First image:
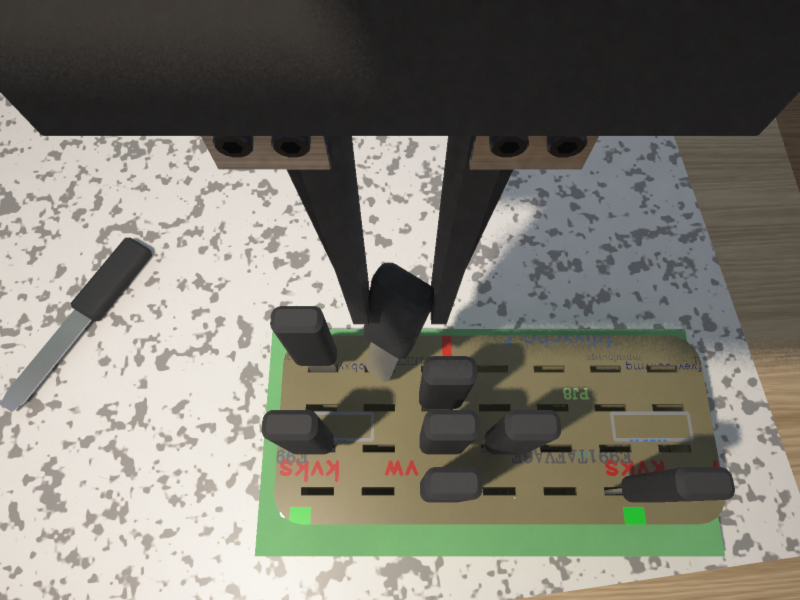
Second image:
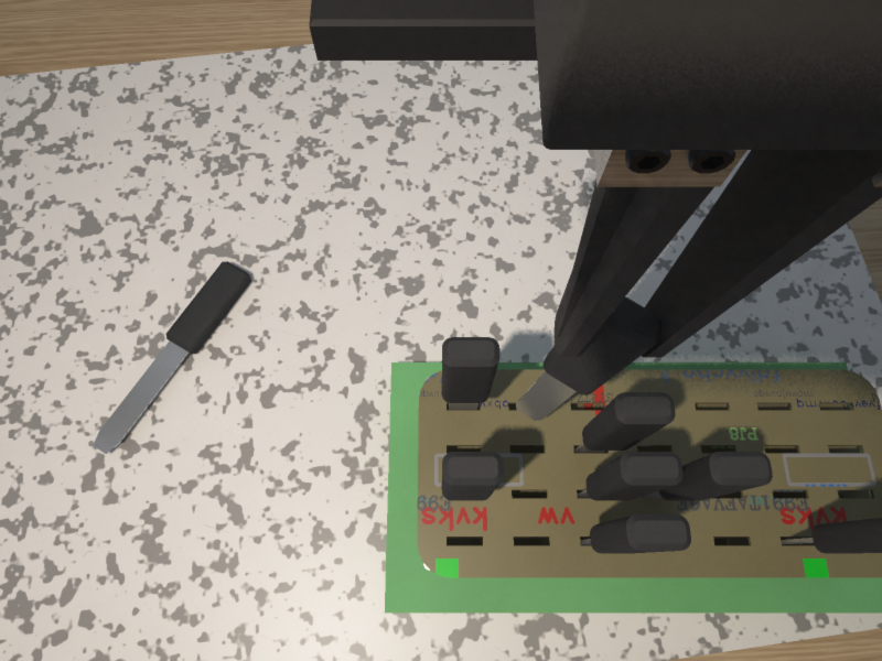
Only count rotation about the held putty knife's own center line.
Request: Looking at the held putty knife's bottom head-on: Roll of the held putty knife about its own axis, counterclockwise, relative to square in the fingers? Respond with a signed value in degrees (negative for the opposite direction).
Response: +32
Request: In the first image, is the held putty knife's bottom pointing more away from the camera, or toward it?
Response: away
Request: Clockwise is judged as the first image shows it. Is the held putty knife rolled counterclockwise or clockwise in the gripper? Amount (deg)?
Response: clockwise, 32°
